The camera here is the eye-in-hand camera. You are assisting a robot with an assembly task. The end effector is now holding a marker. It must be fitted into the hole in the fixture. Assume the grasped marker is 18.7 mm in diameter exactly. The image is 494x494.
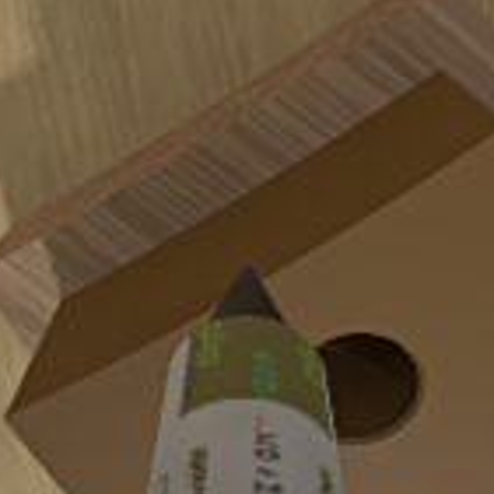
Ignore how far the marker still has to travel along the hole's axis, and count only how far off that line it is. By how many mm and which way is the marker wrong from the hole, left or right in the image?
15.1 mm left

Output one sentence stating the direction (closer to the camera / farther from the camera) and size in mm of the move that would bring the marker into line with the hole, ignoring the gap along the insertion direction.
Move it 25.5 mm farther from the camera.
